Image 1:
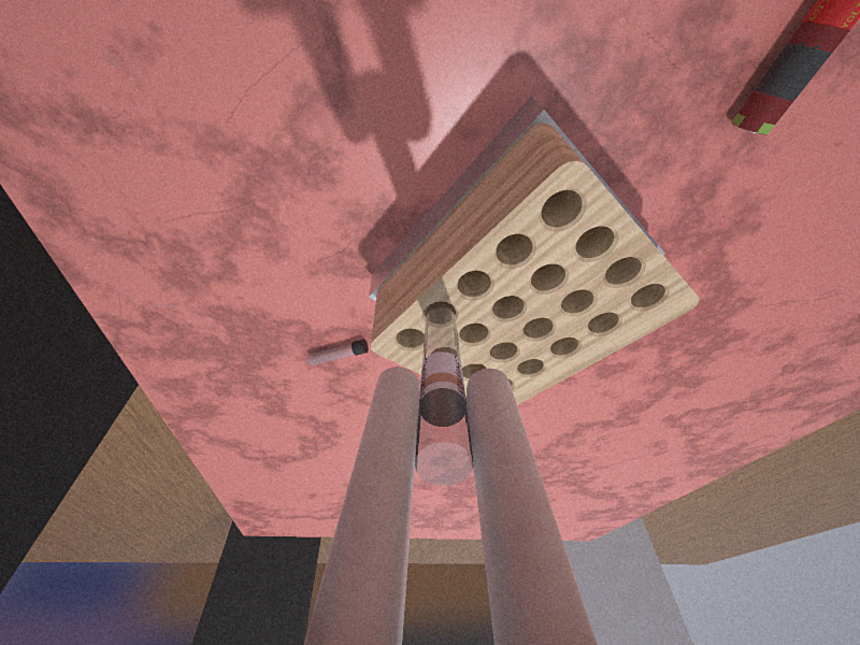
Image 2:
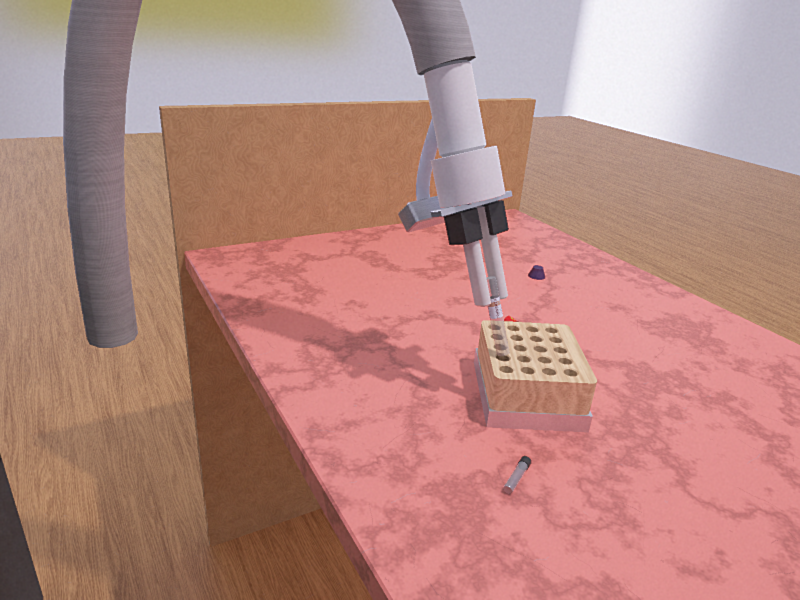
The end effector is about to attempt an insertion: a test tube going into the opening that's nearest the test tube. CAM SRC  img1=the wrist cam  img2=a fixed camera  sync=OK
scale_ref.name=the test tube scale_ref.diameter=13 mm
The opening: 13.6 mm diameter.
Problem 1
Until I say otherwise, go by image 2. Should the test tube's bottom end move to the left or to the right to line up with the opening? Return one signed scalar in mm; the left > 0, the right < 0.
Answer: 0.0
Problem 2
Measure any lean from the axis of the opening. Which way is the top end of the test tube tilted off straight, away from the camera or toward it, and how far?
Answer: Away from the camera, 11.0 degrees
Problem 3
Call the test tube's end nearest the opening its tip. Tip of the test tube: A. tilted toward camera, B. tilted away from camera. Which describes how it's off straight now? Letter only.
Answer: A
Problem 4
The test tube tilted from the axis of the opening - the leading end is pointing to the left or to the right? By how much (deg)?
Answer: 18.6 deg right
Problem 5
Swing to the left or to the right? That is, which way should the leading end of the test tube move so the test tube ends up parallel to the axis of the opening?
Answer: left
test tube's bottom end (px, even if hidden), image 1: (440, 320)
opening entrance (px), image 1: (440, 315)
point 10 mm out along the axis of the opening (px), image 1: (441, 331)
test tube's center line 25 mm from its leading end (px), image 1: (441, 348)
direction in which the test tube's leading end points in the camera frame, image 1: [0.02, -0.41, 0.91]
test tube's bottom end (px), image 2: (503, 354)
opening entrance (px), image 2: (503, 357)
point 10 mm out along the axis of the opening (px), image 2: (504, 348)
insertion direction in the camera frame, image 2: [-0.06, 0.89, 0.45]
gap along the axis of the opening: 3.2 mm
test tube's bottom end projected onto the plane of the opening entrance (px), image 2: (503, 357)
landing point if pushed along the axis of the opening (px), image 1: (440, 314)
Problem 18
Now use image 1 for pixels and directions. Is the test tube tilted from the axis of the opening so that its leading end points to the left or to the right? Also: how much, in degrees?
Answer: 1.1 deg right
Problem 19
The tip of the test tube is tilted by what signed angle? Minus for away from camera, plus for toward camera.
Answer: -21.5°
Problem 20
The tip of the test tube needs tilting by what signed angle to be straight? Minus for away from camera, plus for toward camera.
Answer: +21.5°
